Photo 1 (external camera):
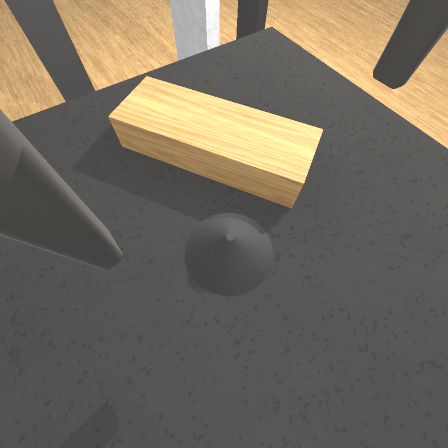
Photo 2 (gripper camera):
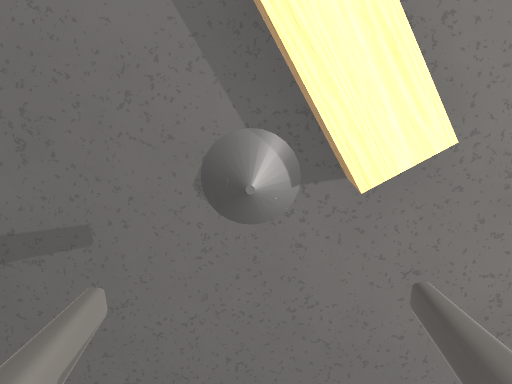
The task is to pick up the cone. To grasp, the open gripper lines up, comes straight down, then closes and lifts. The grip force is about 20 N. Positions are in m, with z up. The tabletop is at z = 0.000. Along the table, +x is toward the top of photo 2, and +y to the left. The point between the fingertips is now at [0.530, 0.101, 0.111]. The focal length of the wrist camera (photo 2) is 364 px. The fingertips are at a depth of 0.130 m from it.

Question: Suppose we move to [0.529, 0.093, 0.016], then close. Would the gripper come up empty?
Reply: Yes.

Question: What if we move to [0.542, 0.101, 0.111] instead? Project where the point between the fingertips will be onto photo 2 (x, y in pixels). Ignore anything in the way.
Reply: [258, 267]

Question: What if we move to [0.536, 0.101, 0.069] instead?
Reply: [257, 231]
